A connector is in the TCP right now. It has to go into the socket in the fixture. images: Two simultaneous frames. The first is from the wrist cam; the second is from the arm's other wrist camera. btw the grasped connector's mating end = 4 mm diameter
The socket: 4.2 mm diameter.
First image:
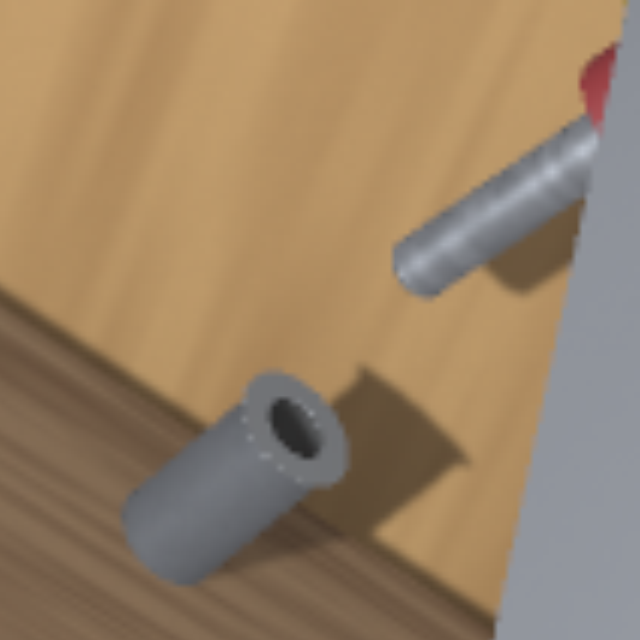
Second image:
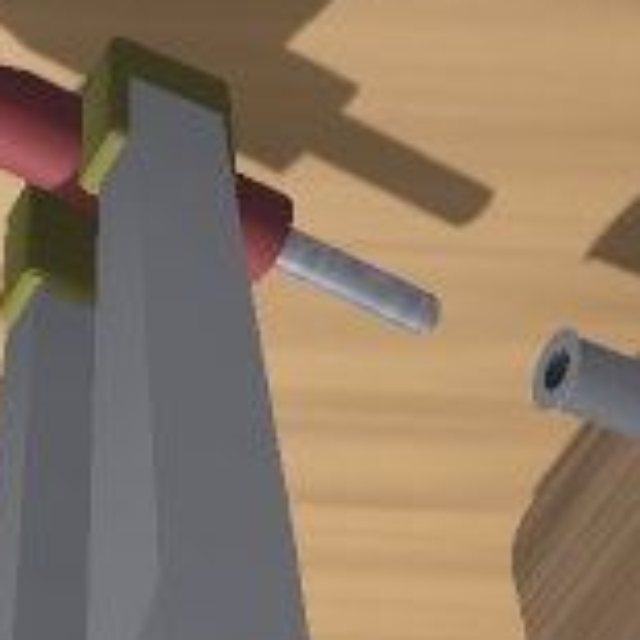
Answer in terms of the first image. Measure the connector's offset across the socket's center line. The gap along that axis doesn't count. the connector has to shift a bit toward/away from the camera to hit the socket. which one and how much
toward, 2 mm
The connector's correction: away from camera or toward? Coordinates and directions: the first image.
Toward the camera.
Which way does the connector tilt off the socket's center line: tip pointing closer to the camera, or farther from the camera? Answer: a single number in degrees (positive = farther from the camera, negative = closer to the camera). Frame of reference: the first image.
-2
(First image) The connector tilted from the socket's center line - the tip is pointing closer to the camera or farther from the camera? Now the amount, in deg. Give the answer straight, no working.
2 degrees closer
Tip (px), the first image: [408, 274]
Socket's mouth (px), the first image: [296, 428]
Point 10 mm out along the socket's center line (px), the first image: [402, 339]
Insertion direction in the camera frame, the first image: [-0.70, 0.60, 0.39]
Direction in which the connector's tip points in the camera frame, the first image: [-0.77, 0.54, 0.35]
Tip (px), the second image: [431, 317]
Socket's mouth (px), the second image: [556, 369]
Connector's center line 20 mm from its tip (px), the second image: [248, 230]
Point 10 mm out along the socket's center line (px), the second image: [462, 334]
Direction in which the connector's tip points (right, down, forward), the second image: [0.86, 0.42, 0.28]
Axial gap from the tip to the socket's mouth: 12 mm
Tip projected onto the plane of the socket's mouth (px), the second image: [542, 358]
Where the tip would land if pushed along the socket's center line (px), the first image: [283, 380]
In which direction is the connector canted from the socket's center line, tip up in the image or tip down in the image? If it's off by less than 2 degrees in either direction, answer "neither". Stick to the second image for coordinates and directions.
Down
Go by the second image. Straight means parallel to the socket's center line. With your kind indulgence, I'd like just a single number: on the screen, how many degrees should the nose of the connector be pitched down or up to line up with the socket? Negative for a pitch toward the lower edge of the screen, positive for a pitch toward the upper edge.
+5°
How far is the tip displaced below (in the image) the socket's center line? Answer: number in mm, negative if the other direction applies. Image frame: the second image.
0
